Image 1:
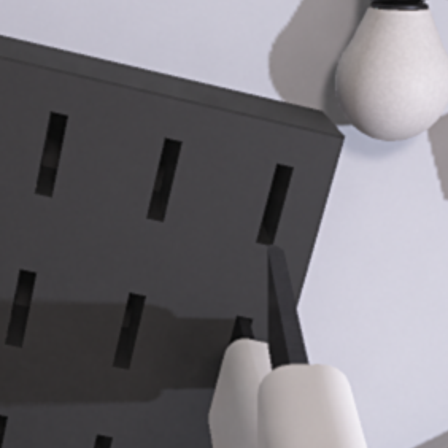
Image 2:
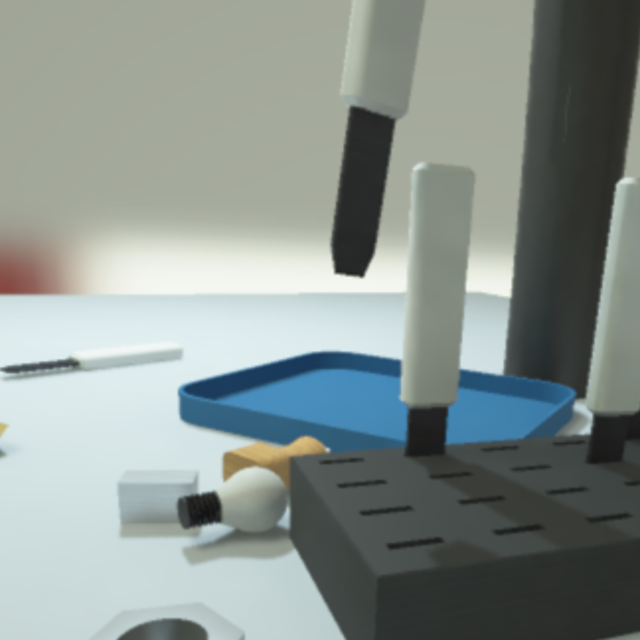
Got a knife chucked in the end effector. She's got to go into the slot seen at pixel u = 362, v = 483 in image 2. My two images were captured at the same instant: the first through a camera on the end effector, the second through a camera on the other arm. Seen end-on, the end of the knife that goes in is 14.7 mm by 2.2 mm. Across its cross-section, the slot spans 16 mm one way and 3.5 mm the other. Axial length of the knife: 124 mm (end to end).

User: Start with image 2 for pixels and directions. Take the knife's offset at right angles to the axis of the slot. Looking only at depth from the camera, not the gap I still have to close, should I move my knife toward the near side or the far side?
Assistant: Toward the near side.
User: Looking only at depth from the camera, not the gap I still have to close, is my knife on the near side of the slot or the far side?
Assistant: It's on the far side.
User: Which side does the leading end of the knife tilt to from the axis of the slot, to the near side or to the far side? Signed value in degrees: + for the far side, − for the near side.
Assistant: -2
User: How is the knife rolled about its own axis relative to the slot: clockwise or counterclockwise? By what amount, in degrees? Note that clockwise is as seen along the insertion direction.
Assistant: counterclockwise, 15°
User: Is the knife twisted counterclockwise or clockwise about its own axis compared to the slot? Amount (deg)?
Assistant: counterclockwise, 15°
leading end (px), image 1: x=271, y=276
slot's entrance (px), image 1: x=164, y=180
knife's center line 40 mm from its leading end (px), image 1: x=296, y=407
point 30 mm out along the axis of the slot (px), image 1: x=169, y=217
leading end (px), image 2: x=349, y=276
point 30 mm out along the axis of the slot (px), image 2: x=365, y=390
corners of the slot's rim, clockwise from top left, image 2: x=336, y=484, x=384, y=479, x=387, y=483, x=339, y=488
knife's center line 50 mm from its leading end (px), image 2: x=375, y=96
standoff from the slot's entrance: 62.1 mm
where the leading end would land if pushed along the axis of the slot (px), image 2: x=343, y=469
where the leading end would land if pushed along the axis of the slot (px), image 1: x=236, y=187
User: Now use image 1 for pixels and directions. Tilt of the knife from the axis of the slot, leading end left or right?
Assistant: right
